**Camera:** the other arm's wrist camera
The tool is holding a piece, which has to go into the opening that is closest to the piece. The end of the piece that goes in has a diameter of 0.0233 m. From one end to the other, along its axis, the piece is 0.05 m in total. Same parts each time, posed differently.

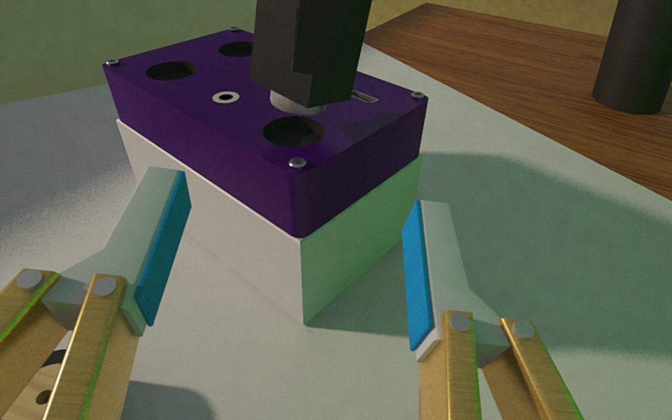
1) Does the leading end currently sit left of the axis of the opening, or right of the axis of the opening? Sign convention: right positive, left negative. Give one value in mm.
2.2

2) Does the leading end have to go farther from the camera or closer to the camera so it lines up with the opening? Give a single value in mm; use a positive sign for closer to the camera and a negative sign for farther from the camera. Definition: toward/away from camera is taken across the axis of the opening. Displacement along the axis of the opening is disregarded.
0.5

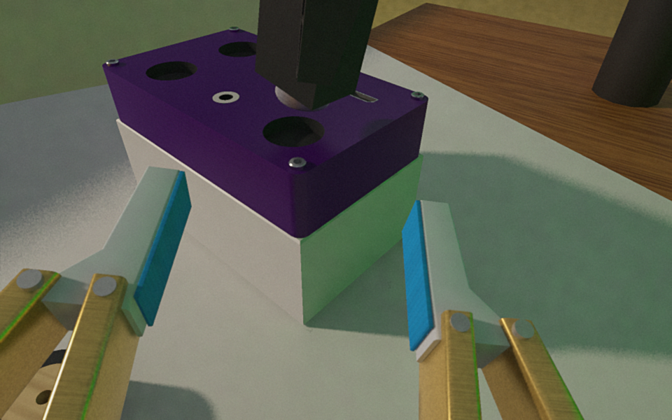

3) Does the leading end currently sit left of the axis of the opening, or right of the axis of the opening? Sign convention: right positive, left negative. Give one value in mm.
4.4

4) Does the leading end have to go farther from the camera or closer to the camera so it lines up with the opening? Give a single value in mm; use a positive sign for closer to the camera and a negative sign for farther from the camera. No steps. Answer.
3.8
